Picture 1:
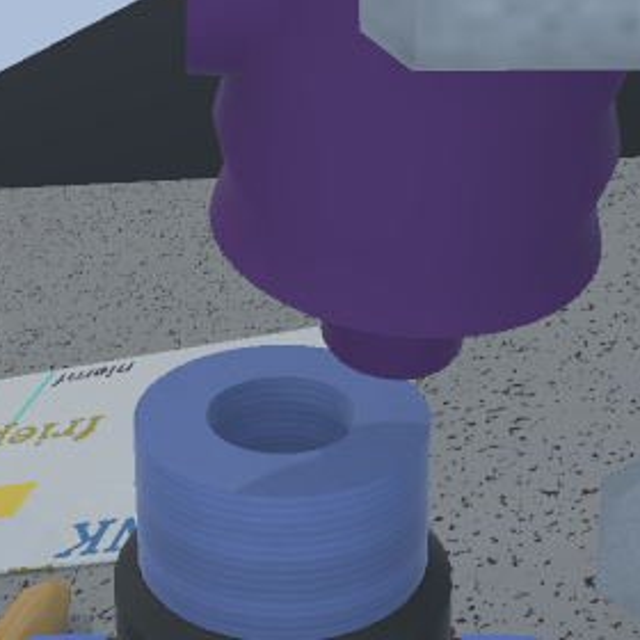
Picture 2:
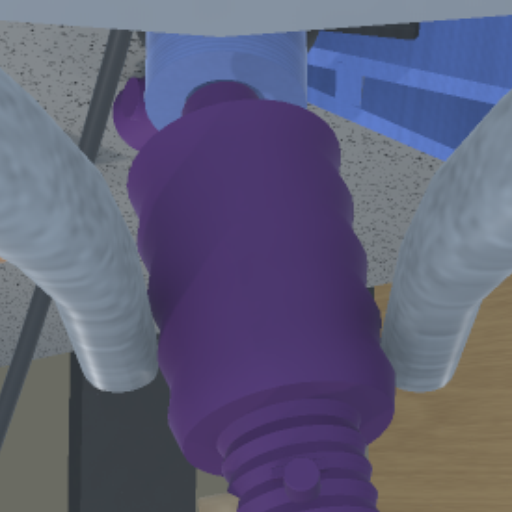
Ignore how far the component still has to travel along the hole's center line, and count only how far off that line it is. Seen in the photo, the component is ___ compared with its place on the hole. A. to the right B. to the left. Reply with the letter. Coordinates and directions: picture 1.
A

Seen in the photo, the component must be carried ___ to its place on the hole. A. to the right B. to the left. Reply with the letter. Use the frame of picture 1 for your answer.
B

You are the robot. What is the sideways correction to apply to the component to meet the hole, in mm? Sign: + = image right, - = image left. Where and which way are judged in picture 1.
-6.3 mm

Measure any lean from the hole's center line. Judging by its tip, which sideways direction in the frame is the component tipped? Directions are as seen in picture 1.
Left

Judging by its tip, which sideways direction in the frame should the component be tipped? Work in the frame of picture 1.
Right

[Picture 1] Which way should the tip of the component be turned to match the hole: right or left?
Right

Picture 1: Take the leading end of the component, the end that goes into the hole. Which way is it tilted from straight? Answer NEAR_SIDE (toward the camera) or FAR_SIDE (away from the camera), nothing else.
FAR_SIDE

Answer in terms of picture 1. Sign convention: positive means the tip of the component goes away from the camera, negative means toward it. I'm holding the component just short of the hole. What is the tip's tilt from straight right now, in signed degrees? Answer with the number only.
11

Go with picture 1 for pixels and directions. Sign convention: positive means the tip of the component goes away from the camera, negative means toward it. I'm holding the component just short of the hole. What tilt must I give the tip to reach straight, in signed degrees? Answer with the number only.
-11
